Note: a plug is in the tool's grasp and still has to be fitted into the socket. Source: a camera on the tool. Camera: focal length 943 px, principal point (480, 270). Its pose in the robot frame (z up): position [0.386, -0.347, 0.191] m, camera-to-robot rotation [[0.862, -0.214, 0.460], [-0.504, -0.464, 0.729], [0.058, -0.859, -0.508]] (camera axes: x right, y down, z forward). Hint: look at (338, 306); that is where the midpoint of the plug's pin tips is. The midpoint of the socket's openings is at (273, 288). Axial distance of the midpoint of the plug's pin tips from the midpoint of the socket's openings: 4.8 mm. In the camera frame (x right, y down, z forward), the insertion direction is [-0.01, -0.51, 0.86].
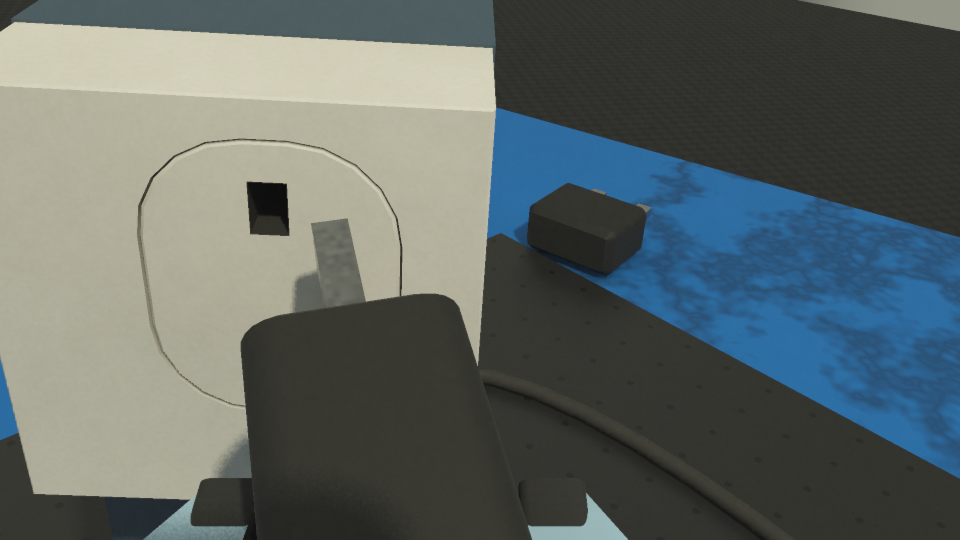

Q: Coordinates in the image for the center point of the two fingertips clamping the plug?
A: (395, 514)

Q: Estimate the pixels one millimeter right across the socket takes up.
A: 8.2

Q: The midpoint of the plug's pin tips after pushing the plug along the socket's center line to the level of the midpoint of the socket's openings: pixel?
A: (343, 285)

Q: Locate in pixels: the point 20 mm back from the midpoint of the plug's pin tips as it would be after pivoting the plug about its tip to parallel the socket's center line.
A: (314, 412)

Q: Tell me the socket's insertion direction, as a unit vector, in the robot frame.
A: [0.50, 0.87, 0.00]

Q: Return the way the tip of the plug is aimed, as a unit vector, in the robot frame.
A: [0.26, 0.94, 0.23]

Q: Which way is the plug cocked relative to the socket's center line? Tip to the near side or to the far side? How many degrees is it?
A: 9° to the near side

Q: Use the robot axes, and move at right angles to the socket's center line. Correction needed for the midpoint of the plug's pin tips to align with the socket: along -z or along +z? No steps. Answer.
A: -z

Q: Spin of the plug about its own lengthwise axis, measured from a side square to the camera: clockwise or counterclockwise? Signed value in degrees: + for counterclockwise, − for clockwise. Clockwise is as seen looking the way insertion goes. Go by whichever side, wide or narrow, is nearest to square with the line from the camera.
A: -3

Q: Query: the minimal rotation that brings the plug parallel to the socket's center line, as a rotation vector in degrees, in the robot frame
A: [-12, 7, -14]

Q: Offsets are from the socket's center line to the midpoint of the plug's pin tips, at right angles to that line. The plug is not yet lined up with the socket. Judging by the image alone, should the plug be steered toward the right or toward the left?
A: Toward the left

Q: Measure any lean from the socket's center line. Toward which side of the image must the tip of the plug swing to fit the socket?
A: Right

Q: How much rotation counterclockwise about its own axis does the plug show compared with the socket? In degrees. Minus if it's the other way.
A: 3

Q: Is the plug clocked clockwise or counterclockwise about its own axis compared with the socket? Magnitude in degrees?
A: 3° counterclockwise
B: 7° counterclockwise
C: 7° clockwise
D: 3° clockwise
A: A

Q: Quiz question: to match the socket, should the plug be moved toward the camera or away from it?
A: Away from it

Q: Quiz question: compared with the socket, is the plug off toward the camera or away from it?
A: Toward it
